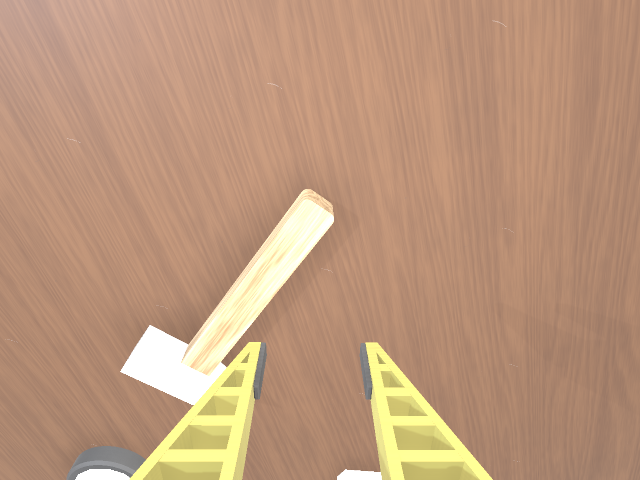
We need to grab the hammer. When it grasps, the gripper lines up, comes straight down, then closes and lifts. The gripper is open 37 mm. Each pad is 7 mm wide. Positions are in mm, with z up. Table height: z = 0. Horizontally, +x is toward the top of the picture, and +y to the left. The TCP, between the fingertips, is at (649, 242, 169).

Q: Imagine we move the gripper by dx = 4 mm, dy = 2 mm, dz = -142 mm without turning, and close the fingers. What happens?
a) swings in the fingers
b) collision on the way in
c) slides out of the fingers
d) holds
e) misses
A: e
